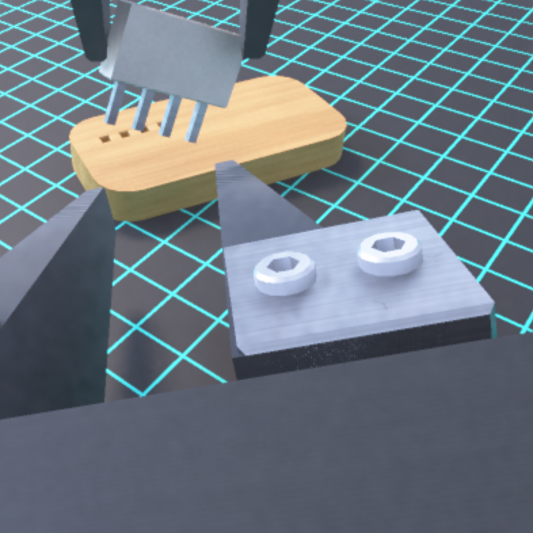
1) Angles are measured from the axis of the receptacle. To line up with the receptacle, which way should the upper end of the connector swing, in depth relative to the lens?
Toward the lens
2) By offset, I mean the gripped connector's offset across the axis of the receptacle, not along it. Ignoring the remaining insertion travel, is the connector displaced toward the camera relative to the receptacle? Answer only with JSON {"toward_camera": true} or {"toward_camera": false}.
{"toward_camera": true}
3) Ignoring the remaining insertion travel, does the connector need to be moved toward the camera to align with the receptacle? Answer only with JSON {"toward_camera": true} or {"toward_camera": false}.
{"toward_camera": false}
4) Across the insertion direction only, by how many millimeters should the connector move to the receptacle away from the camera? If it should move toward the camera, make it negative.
+47.5 mm
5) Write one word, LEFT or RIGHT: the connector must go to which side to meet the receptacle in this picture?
LEFT
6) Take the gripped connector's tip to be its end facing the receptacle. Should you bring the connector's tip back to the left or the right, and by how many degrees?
The right, 19°
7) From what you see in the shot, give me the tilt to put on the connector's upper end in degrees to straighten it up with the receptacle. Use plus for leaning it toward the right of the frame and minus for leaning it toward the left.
-19°
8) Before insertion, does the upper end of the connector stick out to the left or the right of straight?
right
